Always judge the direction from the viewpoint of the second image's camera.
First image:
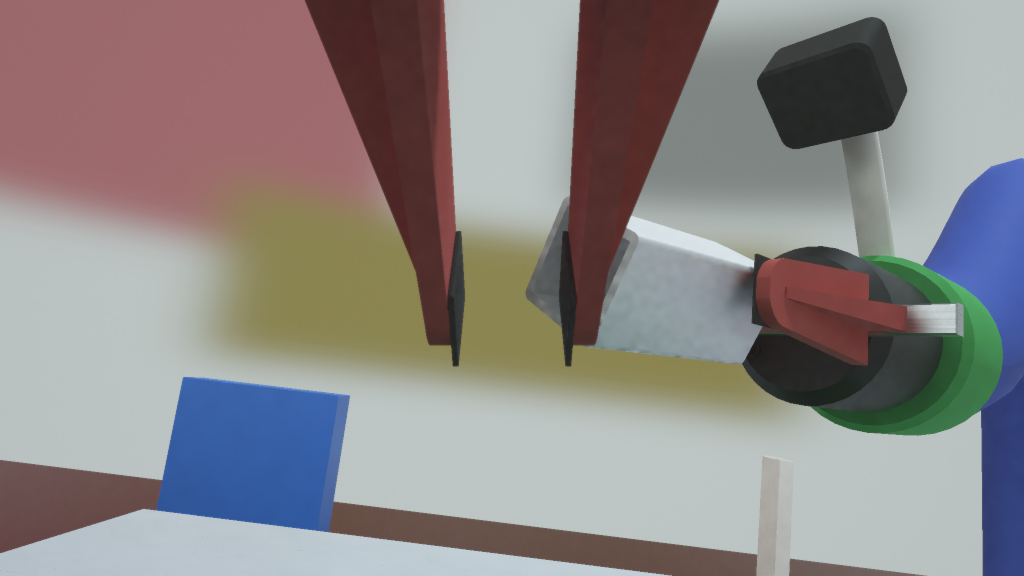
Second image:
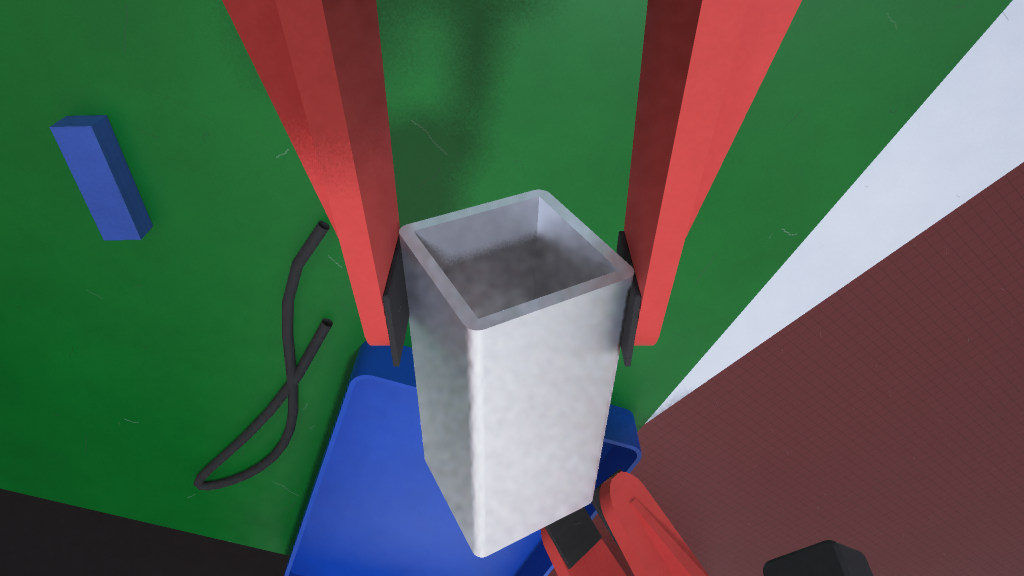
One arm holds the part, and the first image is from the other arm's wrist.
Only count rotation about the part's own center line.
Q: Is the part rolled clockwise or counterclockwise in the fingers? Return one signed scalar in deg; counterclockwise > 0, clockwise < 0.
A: +29
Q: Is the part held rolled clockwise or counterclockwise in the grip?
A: Counterclockwise
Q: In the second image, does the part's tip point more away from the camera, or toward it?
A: Away
